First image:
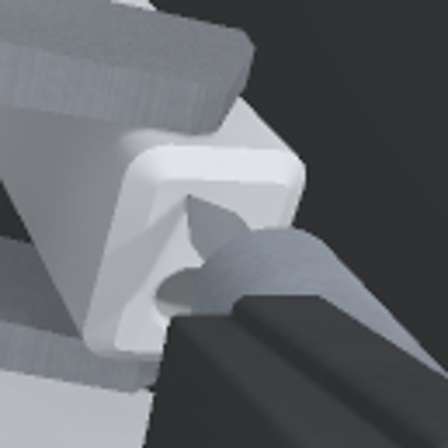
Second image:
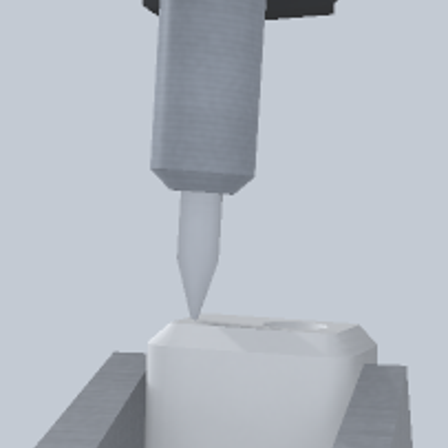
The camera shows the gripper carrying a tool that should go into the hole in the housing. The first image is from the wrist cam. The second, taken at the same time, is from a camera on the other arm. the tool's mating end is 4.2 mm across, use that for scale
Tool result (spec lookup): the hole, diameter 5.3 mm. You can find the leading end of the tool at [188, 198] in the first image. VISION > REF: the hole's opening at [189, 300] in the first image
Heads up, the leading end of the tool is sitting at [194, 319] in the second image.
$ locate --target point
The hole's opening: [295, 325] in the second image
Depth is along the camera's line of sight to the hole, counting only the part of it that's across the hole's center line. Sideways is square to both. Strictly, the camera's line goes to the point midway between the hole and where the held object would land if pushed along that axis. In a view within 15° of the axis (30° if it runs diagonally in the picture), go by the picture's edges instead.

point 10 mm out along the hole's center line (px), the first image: [228, 359]
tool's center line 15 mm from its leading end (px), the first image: [260, 285]
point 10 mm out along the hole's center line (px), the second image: [299, 230]
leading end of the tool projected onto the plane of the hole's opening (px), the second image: [194, 321]
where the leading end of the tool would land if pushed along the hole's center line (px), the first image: [188, 197]
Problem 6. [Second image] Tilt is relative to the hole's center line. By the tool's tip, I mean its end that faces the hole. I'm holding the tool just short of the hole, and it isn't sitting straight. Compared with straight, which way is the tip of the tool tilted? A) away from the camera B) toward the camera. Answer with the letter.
B
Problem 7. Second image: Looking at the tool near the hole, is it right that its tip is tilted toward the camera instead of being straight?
Yes
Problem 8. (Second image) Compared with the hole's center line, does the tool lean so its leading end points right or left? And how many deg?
left, 1 degree
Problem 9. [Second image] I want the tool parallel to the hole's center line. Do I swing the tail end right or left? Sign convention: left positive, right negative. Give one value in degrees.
1
